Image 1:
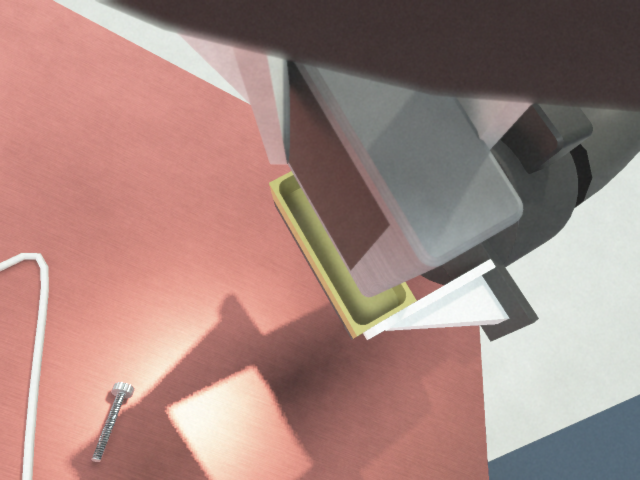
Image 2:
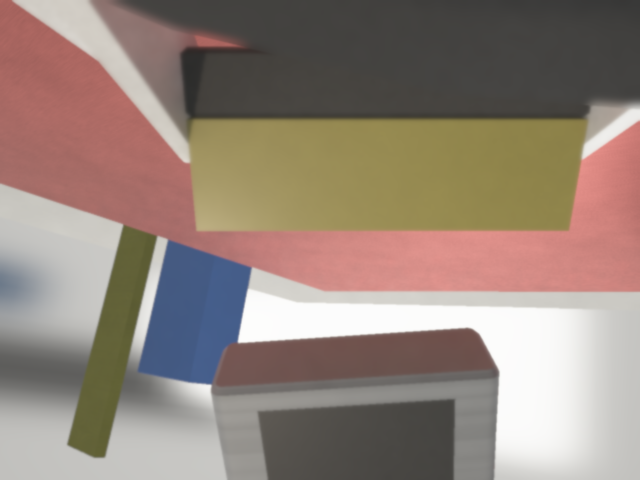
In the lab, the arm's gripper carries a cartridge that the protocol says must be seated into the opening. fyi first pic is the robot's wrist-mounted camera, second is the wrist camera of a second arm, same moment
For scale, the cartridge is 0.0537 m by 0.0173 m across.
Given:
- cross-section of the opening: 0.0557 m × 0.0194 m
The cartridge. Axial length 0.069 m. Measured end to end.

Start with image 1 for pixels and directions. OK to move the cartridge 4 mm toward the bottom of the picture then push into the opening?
Not yet. Swing the cartridge's tail end 3.8° toward the top of the picture, pivoting on its leading end. Then make that move, and slide it straight in.

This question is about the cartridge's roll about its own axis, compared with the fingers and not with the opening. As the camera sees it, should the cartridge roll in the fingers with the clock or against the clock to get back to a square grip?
with the clock

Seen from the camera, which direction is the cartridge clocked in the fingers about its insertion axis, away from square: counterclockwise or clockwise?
counterclockwise
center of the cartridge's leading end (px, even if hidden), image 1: (343, 200)
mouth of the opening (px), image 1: (341, 240)
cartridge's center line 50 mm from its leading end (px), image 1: (366, 131)
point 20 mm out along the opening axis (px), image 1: (344, 224)
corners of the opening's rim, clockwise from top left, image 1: (274, 184), (324, 158), (410, 299), (358, 329)
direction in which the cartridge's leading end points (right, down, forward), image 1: [-0.05, 0.17, 0.98]
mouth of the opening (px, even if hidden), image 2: (376, 209)
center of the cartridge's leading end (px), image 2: (352, 355)
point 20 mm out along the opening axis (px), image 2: (372, 309)
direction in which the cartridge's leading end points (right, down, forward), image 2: [-0.07, -0.93, -0.36]
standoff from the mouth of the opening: 29 mm
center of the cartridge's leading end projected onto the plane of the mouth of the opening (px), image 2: (354, 212)
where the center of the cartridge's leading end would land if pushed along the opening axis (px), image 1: (338, 228)

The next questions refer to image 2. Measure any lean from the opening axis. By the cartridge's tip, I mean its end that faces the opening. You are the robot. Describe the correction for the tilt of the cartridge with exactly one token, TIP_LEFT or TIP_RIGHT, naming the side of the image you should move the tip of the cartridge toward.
TIP_RIGHT

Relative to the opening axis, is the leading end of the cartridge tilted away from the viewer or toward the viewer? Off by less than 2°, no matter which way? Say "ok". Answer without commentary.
ok
